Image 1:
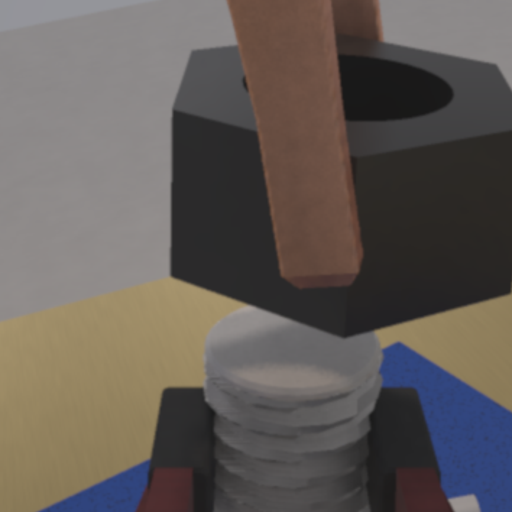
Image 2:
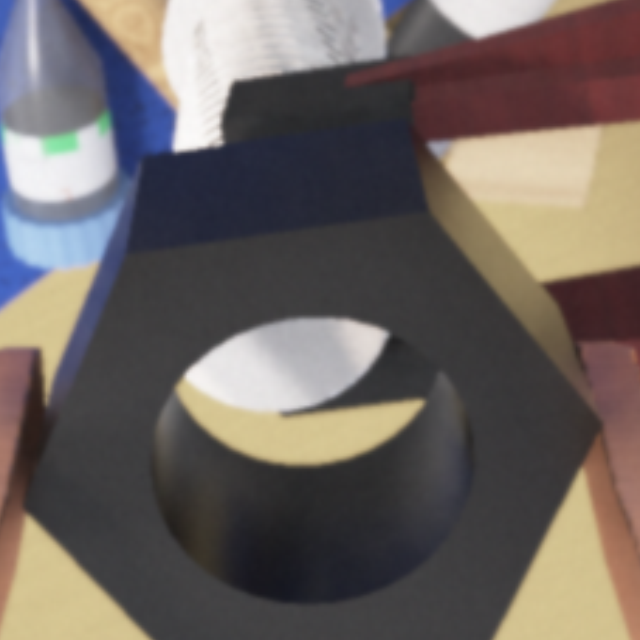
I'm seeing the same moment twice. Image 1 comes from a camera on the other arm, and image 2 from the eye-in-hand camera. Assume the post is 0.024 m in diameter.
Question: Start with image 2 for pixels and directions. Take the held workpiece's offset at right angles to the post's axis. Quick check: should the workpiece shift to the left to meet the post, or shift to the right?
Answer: It should shift to the left.

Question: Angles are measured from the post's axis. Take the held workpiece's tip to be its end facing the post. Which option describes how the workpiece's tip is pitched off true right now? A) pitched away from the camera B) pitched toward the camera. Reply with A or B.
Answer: A

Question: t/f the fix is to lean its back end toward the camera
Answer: false

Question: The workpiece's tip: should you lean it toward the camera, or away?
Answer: toward

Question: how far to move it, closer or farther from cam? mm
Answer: farther, 6 mm

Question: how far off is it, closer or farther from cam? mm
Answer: closer, 6 mm
